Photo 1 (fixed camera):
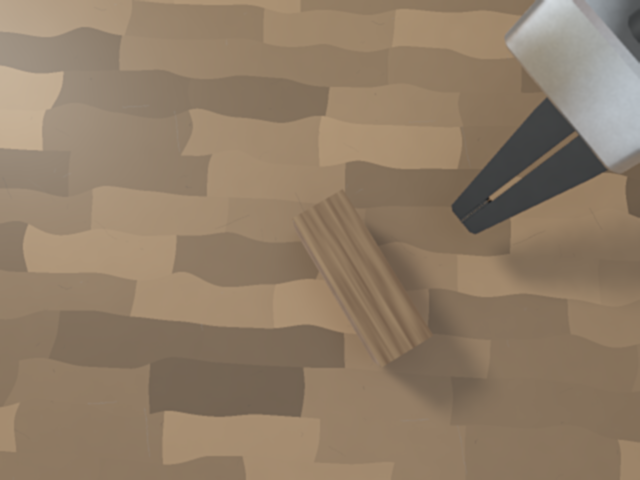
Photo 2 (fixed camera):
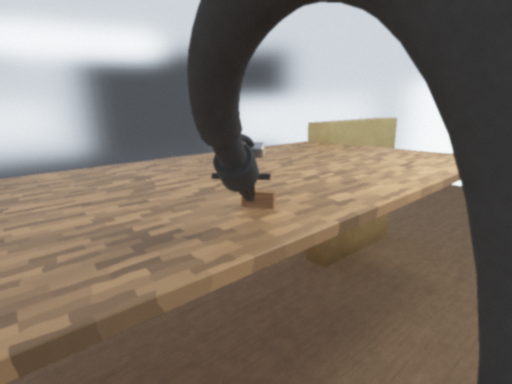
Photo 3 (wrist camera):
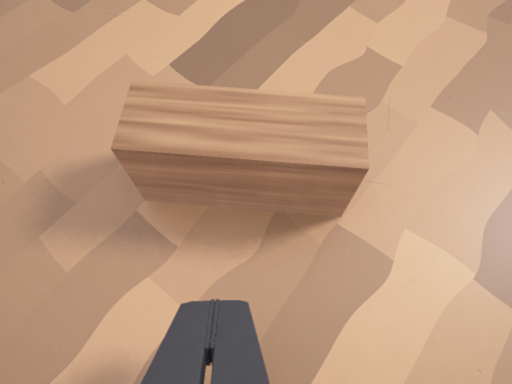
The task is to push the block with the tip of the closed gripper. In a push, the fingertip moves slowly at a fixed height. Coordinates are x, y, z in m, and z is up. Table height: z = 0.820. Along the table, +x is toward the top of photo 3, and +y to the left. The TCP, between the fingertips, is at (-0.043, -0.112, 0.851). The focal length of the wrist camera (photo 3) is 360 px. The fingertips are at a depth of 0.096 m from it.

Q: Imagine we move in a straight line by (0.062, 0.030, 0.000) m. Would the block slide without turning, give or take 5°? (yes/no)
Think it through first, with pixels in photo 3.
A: The push goes from (215, 307) to (136, 117).
In photo 3, it goes mostly up.
The center of mass is at (244, 154). Projected to the push's height, it's at (243, 135).
The push's line passes left of the center of mass.
Pushing up, left of the center of mass, turns it clockwise.
Answer: no

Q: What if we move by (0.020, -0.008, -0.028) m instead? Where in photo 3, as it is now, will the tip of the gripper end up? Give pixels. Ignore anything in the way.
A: (247, 260)

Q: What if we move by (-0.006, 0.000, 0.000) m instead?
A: (214, 333)
